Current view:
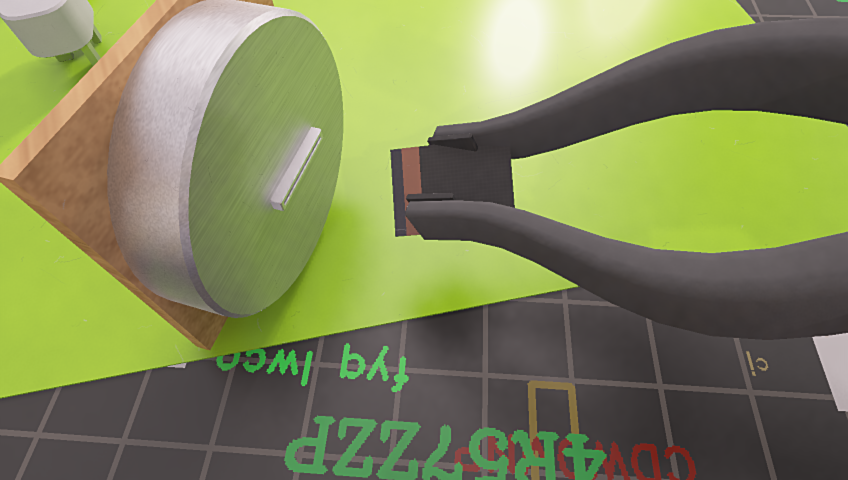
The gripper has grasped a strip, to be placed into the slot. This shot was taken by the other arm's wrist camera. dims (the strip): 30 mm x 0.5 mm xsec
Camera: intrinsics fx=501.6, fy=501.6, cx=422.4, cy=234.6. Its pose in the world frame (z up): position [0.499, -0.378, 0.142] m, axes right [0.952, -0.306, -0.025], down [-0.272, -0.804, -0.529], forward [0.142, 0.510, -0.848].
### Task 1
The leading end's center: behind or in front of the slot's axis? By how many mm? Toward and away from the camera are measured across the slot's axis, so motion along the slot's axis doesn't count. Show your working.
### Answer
Leading end at (392, 193), slot at (303, 168)
Gap along the axis ≈ 32.4 mm
Pushed straight in, it lands at (305, 173)
Its miss has a component of 2.5 px away from the viewer
Scale that way ≈ 1.22 px/mm
Offset = 2.5 / 1.22 = 2.0 mm
So: Behind, 2.0 mm

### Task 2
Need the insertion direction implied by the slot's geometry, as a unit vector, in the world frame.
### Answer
[-0.82, 0.57, 0.00]

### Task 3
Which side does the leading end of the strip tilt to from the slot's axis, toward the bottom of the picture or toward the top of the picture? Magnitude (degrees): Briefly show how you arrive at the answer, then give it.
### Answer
Leading end at (392, 193)
30 mm back along its center line: (481, 184)
If it were straight, that would be at (479, 212)
The difference has a component of 28.1 px toward the top of the picture
At about 3.06 px/mm, that's 28.1 / 3.06 = 9.2 mm
Its tail end leans asin(9.2 / 30) = 18° that way, so its leading end points toward the bottom of the picture
So: Down, 18°

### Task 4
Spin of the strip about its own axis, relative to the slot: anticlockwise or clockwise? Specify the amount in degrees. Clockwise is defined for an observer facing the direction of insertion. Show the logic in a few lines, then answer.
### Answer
Across its leading end, its midline runs from (390, 152) to (395, 234)
Matched to the slot, that would run from (396, 161) to (389, 227)
So it's rolled about 29° anticlockwise
So: Anticlockwise, 29°

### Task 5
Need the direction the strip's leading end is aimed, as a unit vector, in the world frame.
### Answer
[-0.92, 0.34, -0.19]

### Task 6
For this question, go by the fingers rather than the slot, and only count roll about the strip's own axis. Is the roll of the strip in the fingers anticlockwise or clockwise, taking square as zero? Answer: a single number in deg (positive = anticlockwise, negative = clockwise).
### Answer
28
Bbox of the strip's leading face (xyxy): [390, 151, 395, 234]
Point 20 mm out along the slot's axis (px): (357, 180)
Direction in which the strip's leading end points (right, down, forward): [-0.98, 0.08, 0.20]
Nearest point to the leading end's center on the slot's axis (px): (392, 188)
